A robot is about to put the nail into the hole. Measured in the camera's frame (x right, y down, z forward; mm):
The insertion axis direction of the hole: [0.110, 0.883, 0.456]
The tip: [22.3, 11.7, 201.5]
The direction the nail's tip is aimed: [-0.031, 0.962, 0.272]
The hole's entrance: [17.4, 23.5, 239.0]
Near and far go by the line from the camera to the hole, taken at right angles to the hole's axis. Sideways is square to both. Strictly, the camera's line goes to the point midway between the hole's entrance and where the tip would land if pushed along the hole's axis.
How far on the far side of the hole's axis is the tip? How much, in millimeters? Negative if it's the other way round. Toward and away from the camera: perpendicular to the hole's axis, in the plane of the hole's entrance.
-27.6
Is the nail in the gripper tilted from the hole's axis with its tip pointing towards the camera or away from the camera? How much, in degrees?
11.9° towards
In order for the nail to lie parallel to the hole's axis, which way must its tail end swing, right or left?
left
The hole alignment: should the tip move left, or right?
left
